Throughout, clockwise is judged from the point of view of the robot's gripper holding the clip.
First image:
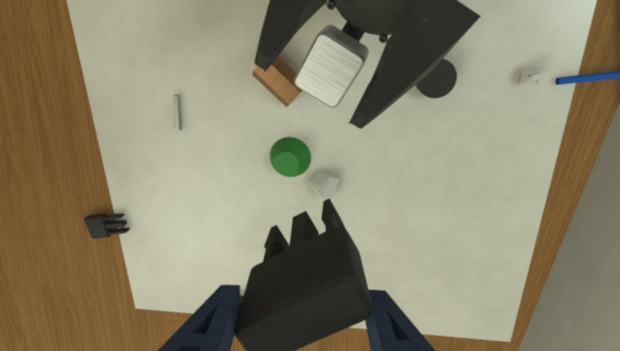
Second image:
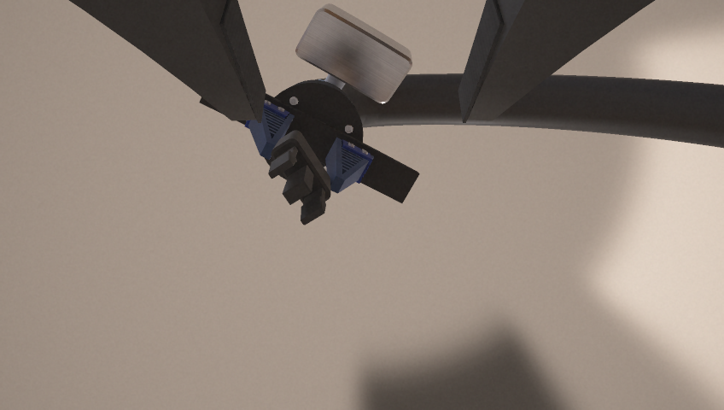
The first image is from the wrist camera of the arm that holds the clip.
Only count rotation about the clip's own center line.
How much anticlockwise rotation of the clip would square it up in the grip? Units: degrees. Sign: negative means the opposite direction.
-30.6

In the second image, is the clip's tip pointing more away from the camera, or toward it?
Toward
